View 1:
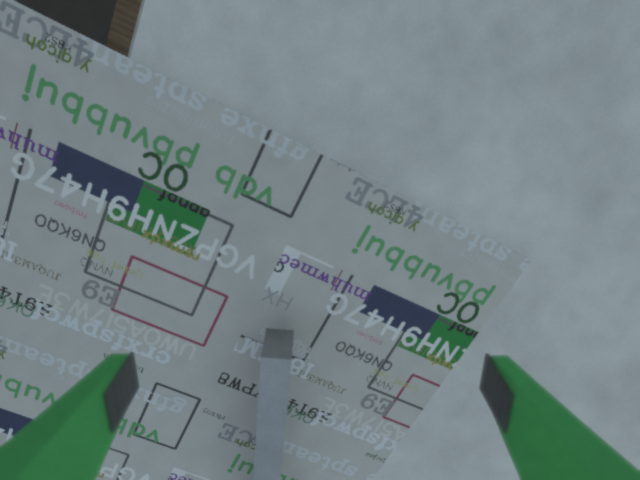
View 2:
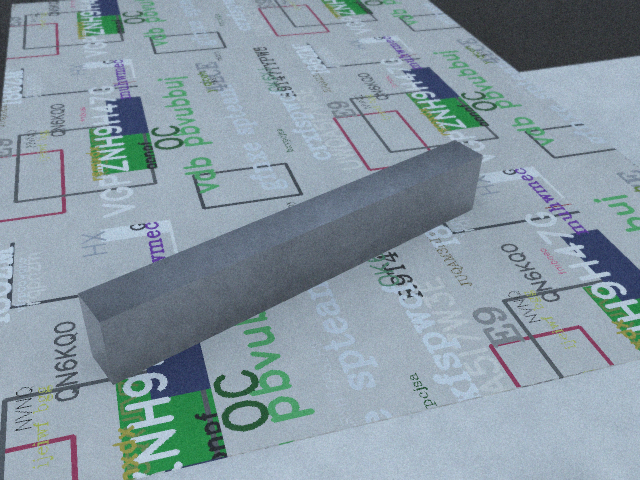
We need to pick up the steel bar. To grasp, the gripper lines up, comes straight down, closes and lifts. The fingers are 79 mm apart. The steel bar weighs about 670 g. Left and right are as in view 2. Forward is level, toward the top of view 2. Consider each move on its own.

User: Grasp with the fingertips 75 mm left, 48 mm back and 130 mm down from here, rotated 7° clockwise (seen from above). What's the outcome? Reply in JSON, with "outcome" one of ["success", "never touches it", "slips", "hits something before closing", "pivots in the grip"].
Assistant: {"outcome": "pivots in the grip"}

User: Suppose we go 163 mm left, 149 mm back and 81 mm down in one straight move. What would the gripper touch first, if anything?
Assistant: Nothing
